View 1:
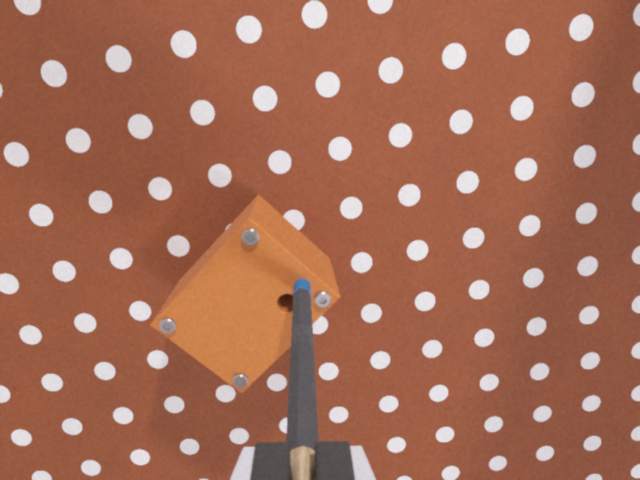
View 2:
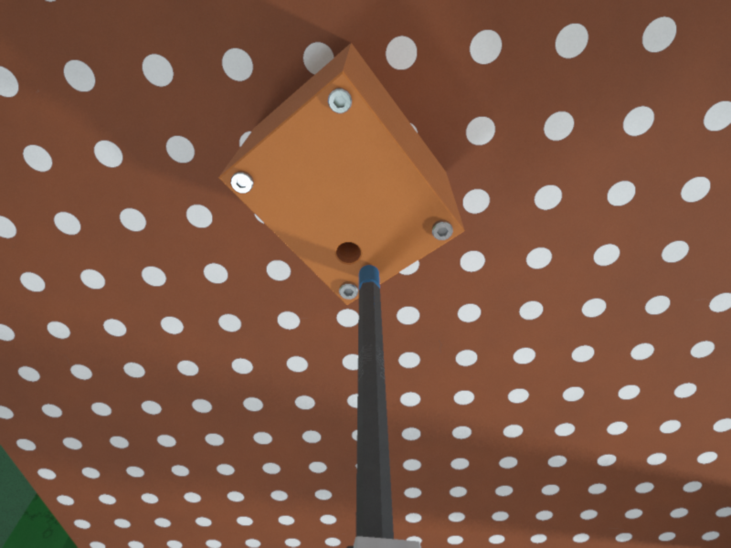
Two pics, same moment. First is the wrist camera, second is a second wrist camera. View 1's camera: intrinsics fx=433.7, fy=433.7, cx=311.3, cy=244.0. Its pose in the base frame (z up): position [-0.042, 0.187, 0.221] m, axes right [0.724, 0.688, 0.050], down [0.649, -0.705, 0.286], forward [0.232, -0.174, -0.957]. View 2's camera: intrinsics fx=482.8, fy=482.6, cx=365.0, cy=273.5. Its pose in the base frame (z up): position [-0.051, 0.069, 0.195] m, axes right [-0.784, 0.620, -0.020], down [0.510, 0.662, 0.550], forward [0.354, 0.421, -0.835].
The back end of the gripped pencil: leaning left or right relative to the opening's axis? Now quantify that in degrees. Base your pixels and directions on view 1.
2° left

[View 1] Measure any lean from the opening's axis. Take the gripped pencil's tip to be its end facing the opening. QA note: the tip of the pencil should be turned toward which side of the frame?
Left

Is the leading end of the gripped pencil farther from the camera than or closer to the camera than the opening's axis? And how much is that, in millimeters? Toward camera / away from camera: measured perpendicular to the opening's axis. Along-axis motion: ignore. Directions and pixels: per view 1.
8 mm closer

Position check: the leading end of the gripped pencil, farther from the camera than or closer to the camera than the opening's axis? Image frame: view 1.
closer

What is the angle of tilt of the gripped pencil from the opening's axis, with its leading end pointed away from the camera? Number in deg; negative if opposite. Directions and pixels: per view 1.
1

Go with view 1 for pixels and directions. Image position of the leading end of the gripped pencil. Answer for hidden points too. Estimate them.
(302, 285)

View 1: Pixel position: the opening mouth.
(287, 303)

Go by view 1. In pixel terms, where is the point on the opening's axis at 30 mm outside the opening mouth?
(286, 338)

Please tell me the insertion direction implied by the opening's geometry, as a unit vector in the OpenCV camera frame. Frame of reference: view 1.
[-0.05, -0.29, 0.96]

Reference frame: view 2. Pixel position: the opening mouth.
(348, 253)

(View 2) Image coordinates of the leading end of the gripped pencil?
(369, 272)

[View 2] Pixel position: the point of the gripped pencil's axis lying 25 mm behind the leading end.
(369, 314)

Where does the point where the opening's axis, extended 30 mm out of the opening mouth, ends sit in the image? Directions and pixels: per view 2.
(343, 306)

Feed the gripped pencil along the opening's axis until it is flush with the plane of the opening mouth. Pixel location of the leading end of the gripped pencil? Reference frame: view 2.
(369, 271)

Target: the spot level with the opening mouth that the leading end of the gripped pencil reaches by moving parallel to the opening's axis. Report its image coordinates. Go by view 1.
(302, 285)
